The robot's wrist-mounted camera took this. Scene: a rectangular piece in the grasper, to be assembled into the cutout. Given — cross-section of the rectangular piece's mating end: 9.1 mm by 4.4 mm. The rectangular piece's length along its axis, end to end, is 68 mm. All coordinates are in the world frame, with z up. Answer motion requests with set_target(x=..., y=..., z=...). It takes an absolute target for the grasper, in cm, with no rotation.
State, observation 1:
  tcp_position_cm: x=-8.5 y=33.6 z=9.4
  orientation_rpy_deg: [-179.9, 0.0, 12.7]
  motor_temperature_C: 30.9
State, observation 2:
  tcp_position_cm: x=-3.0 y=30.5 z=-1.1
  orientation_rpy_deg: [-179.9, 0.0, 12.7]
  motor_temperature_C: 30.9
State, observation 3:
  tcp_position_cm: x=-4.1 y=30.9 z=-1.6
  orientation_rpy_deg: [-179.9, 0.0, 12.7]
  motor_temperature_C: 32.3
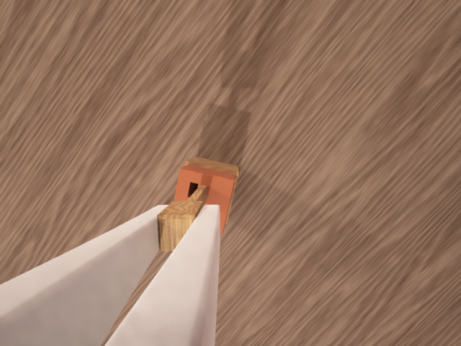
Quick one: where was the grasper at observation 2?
x=-3.0 y=30.5 z=-1.1

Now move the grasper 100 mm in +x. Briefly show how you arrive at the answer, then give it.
Now at x=-4.1 y=30.9 z=-1.6
Move by x=10.0 y=0.0 z=0.0
x: -4.1 + 10.0 = 5.9
y: 30.9 + 0.0 = 30.9
z: -1.6 + 0.0 = -1.6
Final answer: set_target(x=5.9, y=30.9, z=-1.6)
